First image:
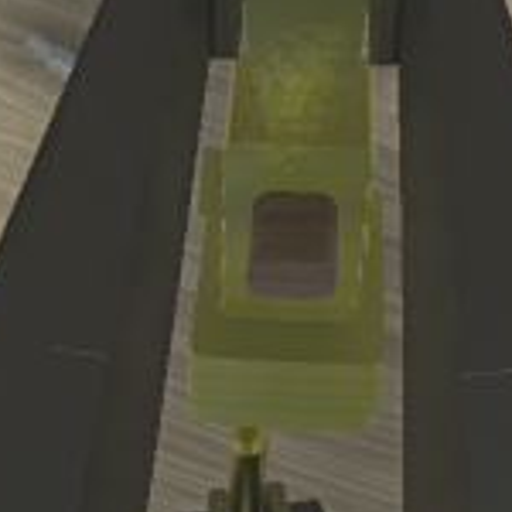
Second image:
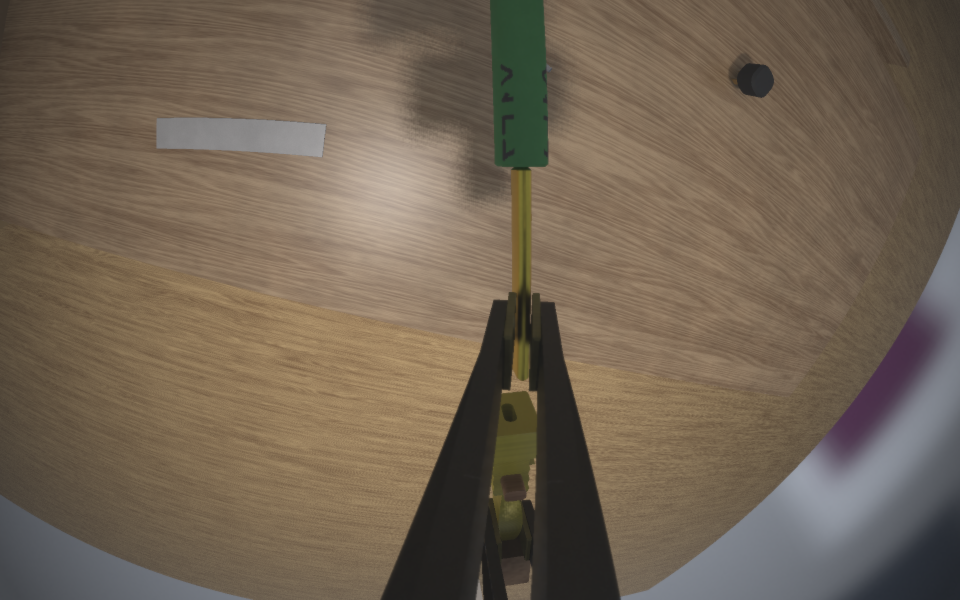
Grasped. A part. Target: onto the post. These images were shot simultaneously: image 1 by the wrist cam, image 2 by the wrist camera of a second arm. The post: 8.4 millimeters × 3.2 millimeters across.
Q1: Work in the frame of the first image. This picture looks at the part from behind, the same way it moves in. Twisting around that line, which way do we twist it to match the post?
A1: Clockwise.
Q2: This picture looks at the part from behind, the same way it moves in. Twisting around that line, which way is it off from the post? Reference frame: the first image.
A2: Counterclockwise.
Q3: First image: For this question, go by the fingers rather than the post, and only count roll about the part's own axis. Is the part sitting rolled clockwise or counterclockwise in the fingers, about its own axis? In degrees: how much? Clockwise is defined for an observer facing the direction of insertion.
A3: 0°
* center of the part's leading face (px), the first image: (287, 338)
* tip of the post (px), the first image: (250, 415)
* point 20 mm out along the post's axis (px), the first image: (256, 276)
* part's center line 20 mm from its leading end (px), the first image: (297, 176)
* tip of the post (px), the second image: (520, 374)
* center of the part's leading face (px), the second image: (508, 412)
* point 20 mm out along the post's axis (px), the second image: (518, 433)
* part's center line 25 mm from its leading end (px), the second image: (507, 475)
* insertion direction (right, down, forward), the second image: [-0.03, -0.94, -0.34]
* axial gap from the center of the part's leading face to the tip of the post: 12 mm
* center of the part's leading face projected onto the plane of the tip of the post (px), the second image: (509, 375)
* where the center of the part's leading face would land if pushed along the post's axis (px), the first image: (282, 417)
